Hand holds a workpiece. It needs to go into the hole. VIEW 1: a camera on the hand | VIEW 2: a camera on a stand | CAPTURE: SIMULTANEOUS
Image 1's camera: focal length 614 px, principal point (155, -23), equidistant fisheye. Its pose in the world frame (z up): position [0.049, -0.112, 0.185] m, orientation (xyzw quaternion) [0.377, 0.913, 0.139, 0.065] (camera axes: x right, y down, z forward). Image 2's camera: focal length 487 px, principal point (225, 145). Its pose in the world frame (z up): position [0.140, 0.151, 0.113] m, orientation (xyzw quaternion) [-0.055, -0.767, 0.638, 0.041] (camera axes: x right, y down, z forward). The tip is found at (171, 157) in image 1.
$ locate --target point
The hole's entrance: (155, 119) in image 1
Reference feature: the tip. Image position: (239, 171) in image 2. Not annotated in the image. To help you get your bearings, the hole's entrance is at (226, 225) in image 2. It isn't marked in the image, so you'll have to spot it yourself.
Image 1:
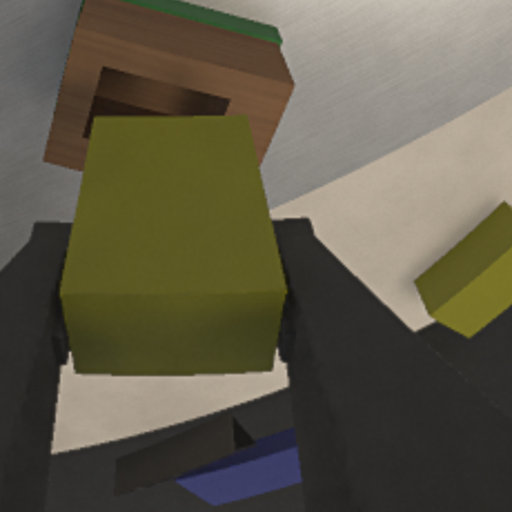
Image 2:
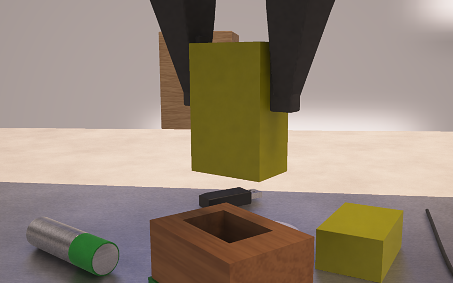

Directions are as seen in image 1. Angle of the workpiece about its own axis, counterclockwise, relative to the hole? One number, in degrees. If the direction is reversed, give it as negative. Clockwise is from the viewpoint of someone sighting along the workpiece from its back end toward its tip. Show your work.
Across its tip, its midline runs from (97, 157) to (245, 155)
Matched to the hole, that would run from (99, 139) to (240, 173)
So it's rolled about 17° counterclockwise
Answer: 17
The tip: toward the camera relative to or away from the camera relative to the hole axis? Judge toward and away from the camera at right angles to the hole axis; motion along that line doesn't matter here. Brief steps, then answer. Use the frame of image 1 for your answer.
Image 1: tip at (171, 157), hole at (155, 119)
Image 2: tip at (239, 171), hole at (226, 225)
Let g be the gap along the axis, d the offset away from image 1's camera, and s the offset to the right in image 1
s ≈ 4.1 mm
In image 1 it looks 8.9 mm out along the axis: 0.51 g + 0.86 d - 0.02 s = 8.9
In image 2 it looks 23.1 mm out along the axis: 0.94 g - 0.27 d - 0.2 s = 23.1
Solving: g = 24.3 mm, d = -4.0 mm
Answer: Toward
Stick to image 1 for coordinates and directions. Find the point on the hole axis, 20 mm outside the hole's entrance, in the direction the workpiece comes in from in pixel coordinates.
(154, 161)
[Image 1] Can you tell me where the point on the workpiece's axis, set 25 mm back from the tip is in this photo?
(172, 226)
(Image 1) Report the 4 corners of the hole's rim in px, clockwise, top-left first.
(102, 65), (231, 99), (203, 167), (82, 137)
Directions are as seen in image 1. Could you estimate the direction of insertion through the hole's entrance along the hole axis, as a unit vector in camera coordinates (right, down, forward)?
[0.01, -0.30, 0.95]
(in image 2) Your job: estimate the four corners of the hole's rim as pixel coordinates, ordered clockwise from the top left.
(182, 220), (223, 210), (273, 230), (229, 243)
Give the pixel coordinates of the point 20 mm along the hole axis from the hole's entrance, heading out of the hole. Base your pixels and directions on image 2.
(225, 181)
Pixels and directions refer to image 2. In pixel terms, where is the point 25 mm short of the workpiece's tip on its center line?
(239, 113)
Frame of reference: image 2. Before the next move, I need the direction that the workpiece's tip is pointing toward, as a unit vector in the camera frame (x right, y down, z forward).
[0.01, 0.98, 0.18]
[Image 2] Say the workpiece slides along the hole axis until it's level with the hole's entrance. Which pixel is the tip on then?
(239, 224)
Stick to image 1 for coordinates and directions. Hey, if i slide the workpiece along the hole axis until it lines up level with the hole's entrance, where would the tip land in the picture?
(170, 106)
